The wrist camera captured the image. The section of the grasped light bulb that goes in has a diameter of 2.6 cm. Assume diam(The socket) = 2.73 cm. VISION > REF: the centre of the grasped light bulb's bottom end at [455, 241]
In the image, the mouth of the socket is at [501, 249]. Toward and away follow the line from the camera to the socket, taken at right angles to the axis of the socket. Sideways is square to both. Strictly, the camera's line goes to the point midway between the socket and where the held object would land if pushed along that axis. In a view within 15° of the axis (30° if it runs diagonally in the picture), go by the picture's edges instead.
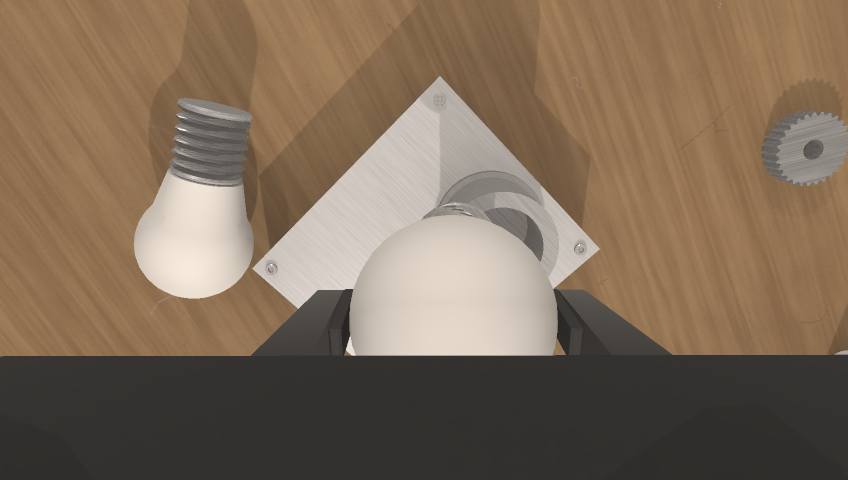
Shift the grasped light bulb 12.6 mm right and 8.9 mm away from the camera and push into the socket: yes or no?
No. Swing the grasped light bulb's back end 4° right, pivoting on its leading end. Then make that move, and guide it straight in.
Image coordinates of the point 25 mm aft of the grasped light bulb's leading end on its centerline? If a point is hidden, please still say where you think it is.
[454, 269]
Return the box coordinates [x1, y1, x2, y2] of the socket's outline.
[458, 207, 543, 288]
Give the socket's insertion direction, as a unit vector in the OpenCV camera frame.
[0.00, -0.29, 0.96]
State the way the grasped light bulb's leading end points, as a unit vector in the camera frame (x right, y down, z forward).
[0.07, -0.29, 0.95]
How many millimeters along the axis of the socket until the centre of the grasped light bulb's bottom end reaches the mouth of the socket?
4.5 mm
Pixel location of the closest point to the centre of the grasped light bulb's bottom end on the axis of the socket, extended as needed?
[503, 253]
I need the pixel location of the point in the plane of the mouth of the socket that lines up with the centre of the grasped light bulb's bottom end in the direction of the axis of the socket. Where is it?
[454, 237]
